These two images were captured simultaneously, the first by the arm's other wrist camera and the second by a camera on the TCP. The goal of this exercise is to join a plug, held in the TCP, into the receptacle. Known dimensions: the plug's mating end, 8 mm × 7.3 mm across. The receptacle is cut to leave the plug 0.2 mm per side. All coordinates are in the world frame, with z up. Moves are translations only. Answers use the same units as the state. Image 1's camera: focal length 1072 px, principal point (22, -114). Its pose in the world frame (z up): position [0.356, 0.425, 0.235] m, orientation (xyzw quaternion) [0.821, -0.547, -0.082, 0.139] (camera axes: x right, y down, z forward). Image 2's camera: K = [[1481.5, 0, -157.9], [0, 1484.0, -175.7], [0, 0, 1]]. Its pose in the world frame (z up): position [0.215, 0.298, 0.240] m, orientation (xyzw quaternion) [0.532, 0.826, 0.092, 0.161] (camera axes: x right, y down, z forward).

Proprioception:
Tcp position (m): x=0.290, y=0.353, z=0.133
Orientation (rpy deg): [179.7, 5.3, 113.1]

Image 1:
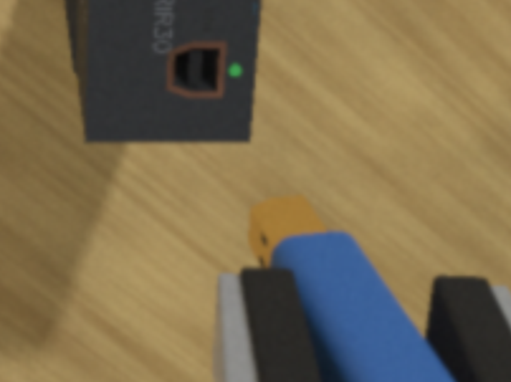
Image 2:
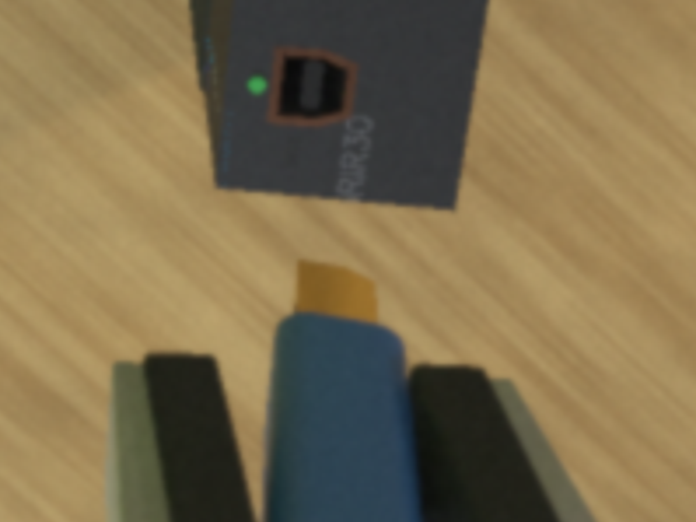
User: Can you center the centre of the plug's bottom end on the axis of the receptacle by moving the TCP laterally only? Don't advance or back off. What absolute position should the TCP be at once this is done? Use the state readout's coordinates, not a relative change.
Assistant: x=0.289, y=0.356, z=0.133

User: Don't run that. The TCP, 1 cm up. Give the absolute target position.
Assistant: x=0.290, y=0.353, z=0.143
